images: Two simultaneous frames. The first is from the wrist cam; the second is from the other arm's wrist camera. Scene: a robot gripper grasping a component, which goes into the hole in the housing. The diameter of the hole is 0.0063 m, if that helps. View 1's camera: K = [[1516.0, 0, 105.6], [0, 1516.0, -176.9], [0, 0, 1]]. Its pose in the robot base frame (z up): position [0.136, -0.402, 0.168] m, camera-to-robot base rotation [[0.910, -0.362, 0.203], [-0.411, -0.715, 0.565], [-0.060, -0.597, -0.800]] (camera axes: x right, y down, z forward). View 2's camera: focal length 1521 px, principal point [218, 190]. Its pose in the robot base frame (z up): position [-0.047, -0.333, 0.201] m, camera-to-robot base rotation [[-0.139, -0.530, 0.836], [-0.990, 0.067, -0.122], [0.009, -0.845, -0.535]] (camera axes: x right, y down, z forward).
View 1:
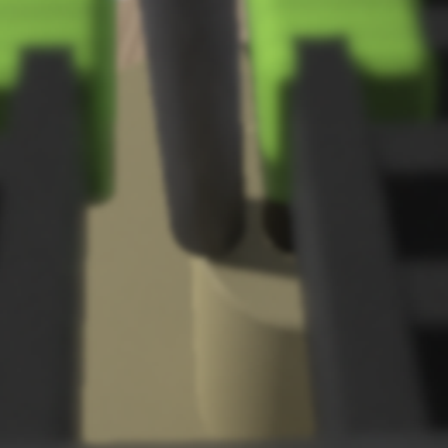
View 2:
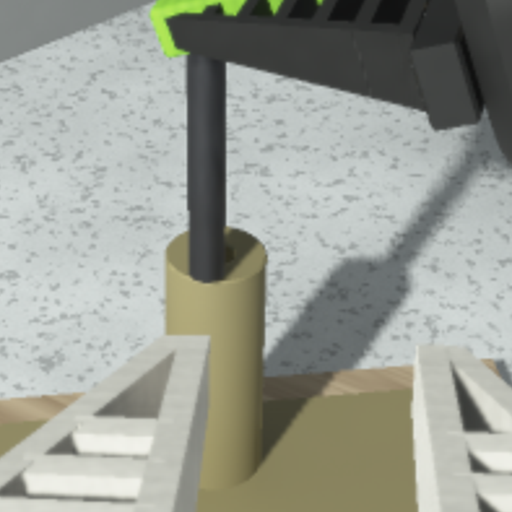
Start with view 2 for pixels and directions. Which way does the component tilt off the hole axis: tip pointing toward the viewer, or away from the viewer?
away
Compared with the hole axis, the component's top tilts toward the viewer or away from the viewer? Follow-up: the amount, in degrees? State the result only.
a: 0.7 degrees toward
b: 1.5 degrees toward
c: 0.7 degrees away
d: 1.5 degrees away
b
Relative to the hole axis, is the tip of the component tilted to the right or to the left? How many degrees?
right, 0.4 degrees
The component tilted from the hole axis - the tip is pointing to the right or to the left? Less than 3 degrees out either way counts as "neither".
neither
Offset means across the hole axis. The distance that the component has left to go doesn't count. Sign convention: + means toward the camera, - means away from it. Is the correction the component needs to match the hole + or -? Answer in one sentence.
The correction is -.
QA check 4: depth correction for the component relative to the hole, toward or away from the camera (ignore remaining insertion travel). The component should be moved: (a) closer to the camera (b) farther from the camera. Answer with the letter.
b
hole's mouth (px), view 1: [301, 217]
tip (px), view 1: [207, 221]
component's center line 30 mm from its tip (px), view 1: [191, 32]
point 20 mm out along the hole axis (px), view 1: [314, 101]
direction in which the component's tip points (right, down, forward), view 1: [0.09, 0.60, 0.80]
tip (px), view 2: [206, 271]
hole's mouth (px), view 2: [215, 252]
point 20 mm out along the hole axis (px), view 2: [216, 150]
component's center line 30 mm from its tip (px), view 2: [206, 115]
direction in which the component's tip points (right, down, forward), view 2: [0.00, 0.83, 0.56]
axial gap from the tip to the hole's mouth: 1.1 mm
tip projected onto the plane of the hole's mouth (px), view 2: [206, 277]
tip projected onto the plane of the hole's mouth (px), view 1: [207, 226]
